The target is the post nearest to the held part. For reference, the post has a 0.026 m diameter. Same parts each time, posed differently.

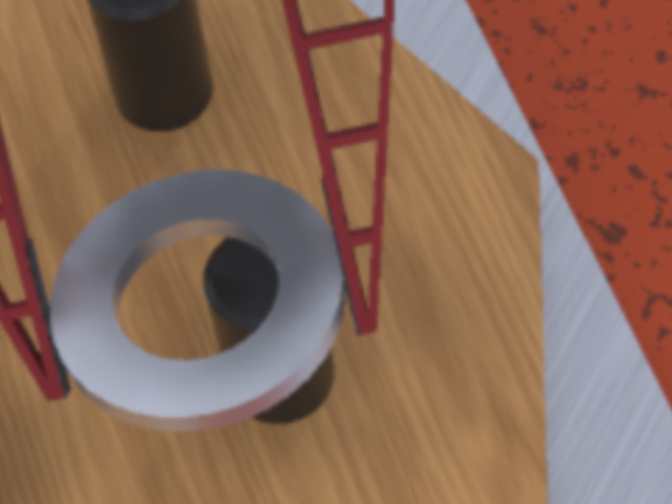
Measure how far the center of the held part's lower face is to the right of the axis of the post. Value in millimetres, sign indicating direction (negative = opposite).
-14.0

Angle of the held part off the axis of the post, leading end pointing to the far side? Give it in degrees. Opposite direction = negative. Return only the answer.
-9
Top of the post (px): (261, 272)
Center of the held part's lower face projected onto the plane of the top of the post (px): (205, 322)

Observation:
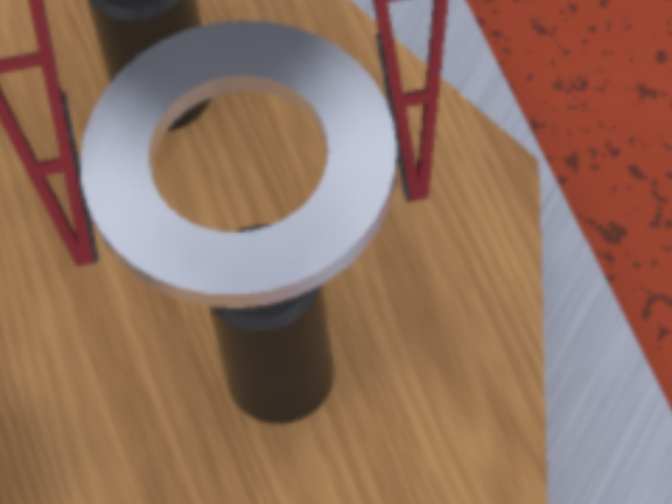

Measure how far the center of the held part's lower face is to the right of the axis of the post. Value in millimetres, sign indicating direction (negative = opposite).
0.0

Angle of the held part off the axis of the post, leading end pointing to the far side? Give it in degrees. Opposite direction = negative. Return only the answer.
0
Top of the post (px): (261, 272)
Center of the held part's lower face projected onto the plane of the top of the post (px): (261, 272)

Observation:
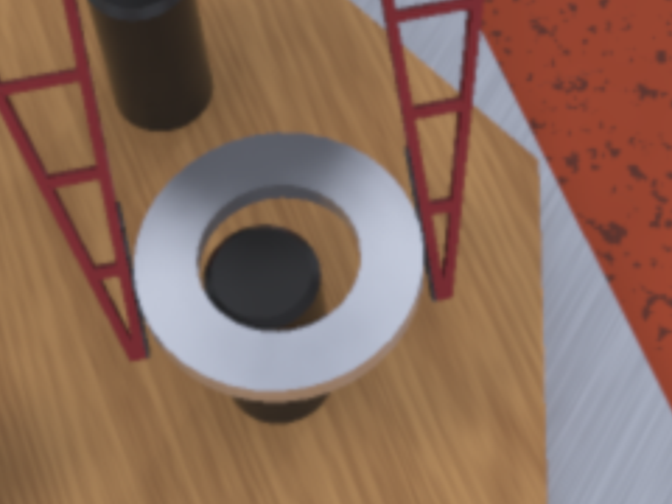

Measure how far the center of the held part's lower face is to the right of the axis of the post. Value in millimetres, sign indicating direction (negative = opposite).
4.3

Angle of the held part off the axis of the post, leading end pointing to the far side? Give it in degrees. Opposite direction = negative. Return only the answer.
0
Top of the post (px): (261, 272)
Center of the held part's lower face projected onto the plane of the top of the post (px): (281, 272)

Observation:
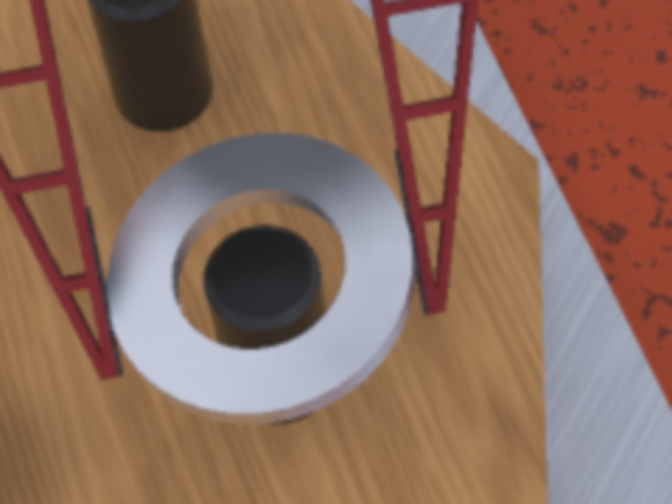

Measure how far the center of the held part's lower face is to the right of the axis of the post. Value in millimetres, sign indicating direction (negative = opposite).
0.3
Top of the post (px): (261, 272)
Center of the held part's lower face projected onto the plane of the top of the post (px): (275, 340)

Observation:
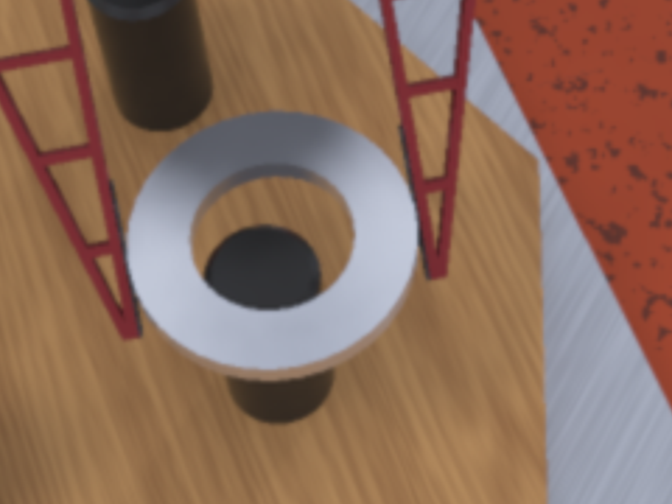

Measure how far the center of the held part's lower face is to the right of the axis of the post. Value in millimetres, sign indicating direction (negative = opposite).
3.8

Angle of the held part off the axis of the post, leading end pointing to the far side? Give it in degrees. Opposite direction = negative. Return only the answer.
0
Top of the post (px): (261, 272)
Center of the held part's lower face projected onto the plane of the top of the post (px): (276, 260)

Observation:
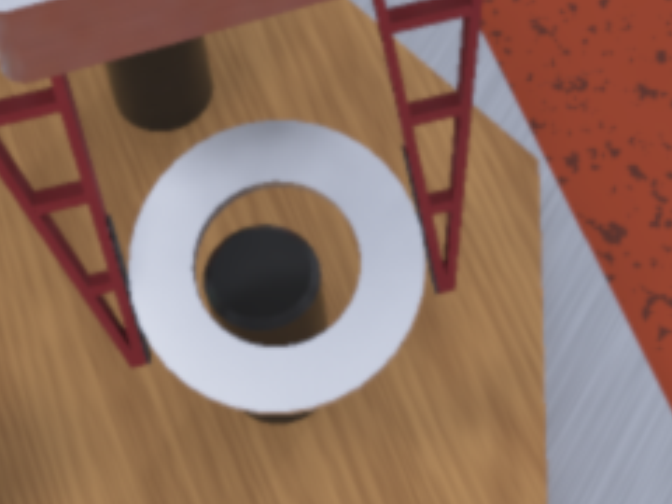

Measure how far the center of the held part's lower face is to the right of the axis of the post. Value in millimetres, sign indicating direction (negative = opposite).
3.9

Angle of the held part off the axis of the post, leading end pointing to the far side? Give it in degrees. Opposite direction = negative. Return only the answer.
16
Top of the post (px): (261, 272)
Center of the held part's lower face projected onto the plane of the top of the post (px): (283, 291)

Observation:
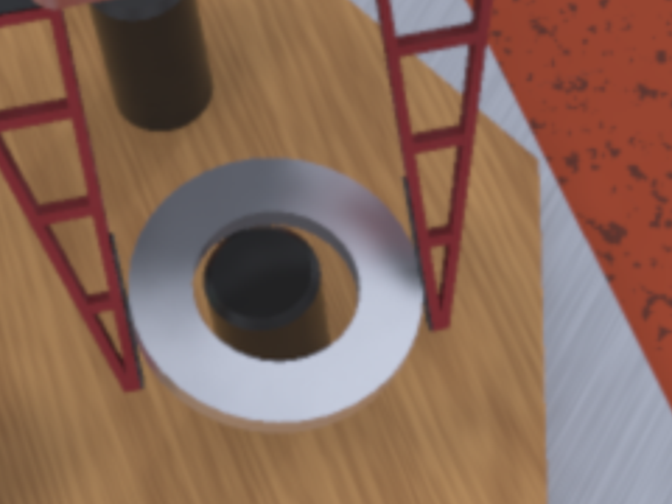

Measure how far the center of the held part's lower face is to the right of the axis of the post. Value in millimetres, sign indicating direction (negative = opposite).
1.8
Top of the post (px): (261, 272)
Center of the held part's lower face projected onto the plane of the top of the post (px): (276, 310)

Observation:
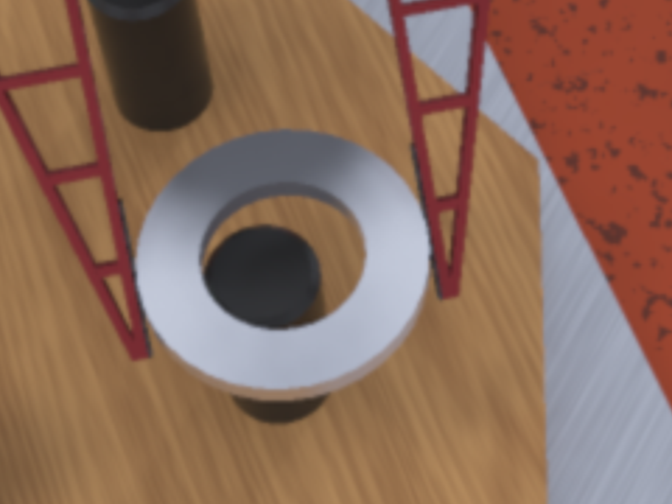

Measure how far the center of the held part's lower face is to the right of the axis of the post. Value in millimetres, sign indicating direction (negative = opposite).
5.2

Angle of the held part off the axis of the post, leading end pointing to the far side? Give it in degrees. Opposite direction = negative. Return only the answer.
-1
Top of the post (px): (261, 272)
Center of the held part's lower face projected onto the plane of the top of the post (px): (287, 283)
